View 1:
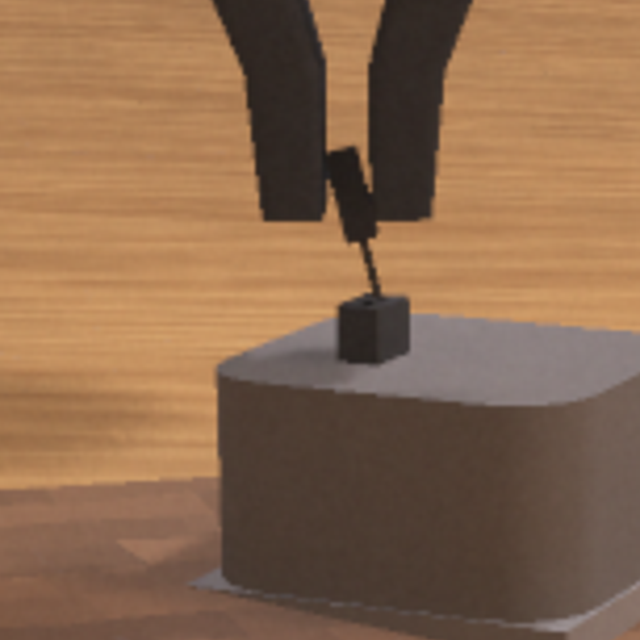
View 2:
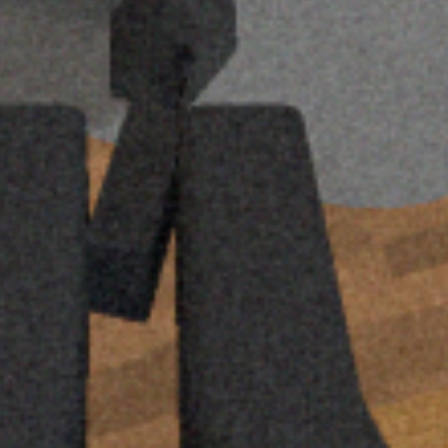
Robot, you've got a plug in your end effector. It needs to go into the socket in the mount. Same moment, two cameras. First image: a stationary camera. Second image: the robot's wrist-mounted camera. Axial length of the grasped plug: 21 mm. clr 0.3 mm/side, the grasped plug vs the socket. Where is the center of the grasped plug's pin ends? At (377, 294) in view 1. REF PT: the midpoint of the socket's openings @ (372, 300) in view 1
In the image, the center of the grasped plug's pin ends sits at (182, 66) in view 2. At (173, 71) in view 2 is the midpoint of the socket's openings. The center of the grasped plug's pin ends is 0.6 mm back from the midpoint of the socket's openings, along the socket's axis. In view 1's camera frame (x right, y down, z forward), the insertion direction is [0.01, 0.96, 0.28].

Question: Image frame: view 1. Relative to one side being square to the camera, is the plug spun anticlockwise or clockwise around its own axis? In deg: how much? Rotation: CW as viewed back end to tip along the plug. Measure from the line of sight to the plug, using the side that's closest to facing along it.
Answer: Can't tell exactly from this view: somewhere between 30° clockwise and 30° anticlockwise. A closer look or another angle would help.

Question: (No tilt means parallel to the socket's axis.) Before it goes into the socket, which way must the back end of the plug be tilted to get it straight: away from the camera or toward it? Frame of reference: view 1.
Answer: The back end must be tilted 8° toward the camera.

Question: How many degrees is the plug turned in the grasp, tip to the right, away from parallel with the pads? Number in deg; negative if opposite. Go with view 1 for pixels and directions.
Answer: 14

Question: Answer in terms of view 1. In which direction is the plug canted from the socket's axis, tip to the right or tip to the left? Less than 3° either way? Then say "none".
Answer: Right

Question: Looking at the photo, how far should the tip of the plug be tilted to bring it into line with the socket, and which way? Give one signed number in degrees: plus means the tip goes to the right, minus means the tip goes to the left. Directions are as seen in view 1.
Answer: -14°

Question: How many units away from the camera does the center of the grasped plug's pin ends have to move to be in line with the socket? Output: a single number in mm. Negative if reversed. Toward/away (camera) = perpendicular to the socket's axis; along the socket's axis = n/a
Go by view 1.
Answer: -1

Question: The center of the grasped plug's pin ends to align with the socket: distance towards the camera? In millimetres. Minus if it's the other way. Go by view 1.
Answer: 1

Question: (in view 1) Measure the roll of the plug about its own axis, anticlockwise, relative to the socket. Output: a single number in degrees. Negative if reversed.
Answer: 26

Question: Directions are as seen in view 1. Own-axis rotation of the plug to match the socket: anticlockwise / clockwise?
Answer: Clockwise
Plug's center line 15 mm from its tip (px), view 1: (350, 191)
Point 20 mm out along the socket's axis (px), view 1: (370, 159)
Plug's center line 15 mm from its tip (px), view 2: (136, 214)
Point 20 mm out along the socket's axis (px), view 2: (178, 303)
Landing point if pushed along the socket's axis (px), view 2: (181, 60)
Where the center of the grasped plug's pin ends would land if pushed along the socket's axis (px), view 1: (377, 298)

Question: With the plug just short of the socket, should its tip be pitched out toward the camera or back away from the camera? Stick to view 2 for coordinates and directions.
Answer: Out toward the camera

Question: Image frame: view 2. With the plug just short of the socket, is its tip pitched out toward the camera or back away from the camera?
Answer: Back away from the camera
